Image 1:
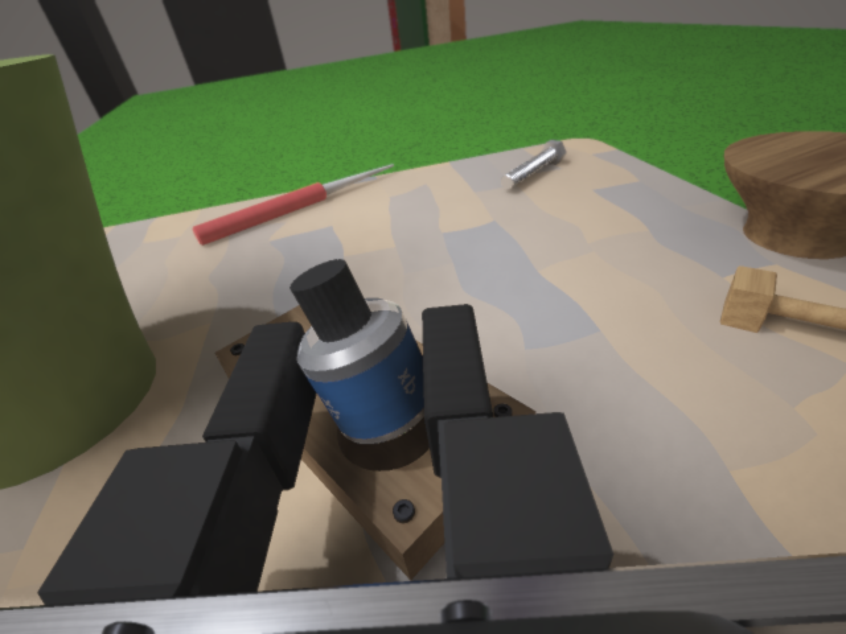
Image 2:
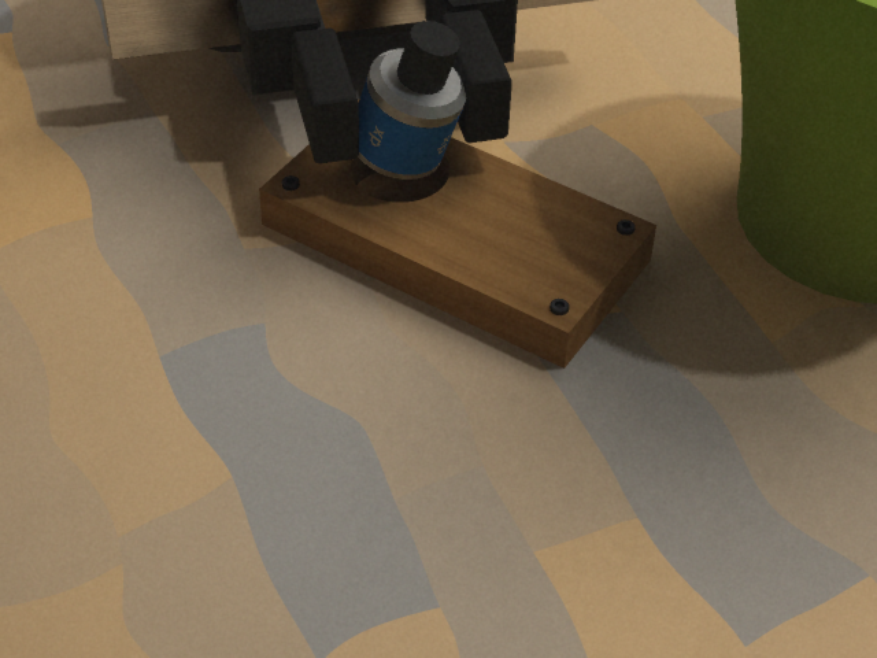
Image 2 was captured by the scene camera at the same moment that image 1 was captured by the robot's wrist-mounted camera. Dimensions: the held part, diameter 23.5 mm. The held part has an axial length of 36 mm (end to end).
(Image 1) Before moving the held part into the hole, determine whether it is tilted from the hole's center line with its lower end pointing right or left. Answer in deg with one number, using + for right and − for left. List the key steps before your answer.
Lower end at [390, 408]
30 mm back along its center line: [332, 301]
If it were straight, that would be at [365, 304]
The difference has a component of 31.9 px left
At about 5.25 px/mm, that's 31.9 / 5.25 = 6.1 mm
Its upper end leans asin(6.1 / 30) = 12° that way, so its lower end points right
So: 12
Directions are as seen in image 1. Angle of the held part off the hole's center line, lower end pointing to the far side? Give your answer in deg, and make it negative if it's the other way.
-10
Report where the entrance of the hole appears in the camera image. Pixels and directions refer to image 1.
[388, 424]
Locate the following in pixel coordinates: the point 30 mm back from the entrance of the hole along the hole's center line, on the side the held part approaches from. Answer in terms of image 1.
[363, 328]
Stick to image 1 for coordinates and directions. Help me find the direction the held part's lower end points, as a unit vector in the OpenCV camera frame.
[0.35, 0.82, 0.46]
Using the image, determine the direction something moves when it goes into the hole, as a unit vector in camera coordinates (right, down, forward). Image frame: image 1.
[0.11, 0.80, 0.59]
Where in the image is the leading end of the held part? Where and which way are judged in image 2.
[393, 149]
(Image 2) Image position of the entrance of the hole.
[400, 169]
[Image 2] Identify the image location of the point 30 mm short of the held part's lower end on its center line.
[427, 58]
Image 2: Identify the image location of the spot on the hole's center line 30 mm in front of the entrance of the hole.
[400, 70]
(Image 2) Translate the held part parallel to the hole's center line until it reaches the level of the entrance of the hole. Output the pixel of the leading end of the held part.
[393, 168]
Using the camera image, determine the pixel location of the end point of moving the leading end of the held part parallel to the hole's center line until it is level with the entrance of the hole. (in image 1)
[394, 425]
